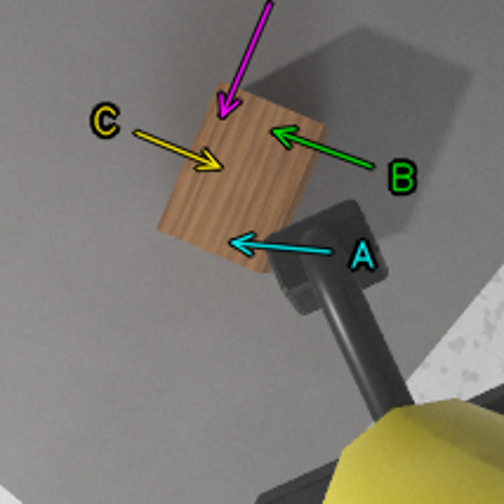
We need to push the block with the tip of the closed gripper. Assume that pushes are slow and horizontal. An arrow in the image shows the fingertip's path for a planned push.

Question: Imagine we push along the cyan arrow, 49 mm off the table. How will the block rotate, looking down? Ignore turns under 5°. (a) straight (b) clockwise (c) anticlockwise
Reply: b
